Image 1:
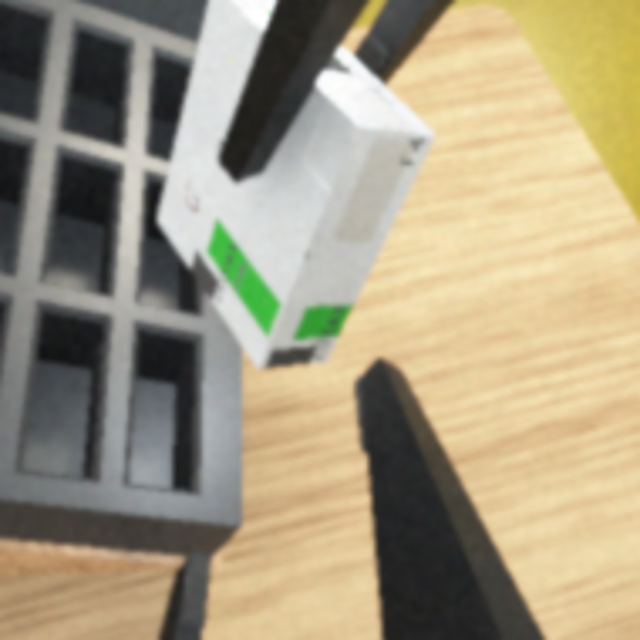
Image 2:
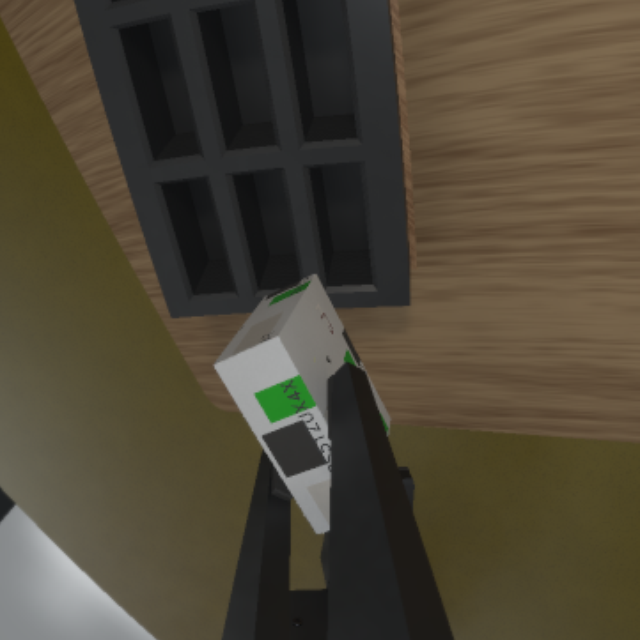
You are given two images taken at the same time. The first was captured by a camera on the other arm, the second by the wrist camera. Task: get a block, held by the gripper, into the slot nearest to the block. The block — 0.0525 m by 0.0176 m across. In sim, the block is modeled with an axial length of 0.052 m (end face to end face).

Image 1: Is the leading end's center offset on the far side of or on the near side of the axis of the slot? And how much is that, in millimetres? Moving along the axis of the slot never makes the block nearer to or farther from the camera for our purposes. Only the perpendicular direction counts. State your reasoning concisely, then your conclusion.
Image 1: leading end at (238, 289), slot at (166, 405)
Image 2: leading end at (329, 359), slot at (342, 231)
Let g be the gap along the axis, d the offset away from image 1's camera, and s the offset to the right in image 1
s ≈ 3.2 mm
In image 1 it looks 30.8 mm out along the axis: 0.53 g + 0.85 d - 0.01 s = 30.8
In image 2 it looks 39.3 mm out along the axis: 0.5 g - 0.86 d + 0.09 s = 39.3
Solving: g = 67.8 mm, d = -6.0 mm
=> near side, 6.0 mm
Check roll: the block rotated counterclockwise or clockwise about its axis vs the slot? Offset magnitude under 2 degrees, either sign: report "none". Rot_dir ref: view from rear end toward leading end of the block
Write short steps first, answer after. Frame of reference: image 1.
Across its leading end, its midline runs from (204, 290) to (270, 288)
Matched to the slot, that would run from (200, 281) to (274, 297)
So it's rolled about 22° counterclockwise
=> counterclockwise
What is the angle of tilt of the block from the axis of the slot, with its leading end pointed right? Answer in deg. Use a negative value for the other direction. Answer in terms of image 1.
7
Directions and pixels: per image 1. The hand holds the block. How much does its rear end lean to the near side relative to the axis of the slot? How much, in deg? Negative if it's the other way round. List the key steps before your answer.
Leading end at (238, 289)
30 mm back along its center line: (280, 165)
If it were straight, that would be at (286, 195)
The difference has a component of 28.4 px to the far side
At about 3.44 px/mm, that's 28.4 / 3.44 = 8.3 mm
Its rear end leans asin(8.3 / 30) = 16° that way, so its leading end points to the near side
=> -16
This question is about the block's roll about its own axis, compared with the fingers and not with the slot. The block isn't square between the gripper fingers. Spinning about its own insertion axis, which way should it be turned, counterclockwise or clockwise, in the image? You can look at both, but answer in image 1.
counterclockwise
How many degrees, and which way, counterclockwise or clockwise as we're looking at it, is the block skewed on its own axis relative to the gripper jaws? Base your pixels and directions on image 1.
25 degrees clockwise
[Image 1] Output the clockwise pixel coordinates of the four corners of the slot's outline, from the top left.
(139, 326), (197, 338), (194, 489), (130, 481)
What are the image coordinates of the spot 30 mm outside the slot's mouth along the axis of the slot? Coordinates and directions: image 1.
(191, 352)
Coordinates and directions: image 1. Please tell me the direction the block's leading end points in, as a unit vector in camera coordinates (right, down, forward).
[-0.34, 0.64, 0.69]
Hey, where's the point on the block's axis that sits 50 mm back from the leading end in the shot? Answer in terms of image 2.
(299, 441)
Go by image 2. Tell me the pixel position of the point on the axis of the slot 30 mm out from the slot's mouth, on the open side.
(335, 273)
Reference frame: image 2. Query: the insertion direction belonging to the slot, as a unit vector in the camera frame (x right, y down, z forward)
[0.09, -0.72, 0.69]
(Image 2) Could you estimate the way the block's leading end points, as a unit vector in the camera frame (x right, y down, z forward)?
[0.14, -0.48, 0.87]
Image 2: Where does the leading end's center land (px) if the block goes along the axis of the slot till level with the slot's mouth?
(346, 246)
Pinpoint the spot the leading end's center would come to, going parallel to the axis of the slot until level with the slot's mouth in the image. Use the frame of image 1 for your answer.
(167, 425)
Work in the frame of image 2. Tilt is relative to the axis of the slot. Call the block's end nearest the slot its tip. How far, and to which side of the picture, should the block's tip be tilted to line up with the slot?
5° to the left
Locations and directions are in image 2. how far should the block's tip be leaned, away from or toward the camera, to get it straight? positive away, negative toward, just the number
-17°
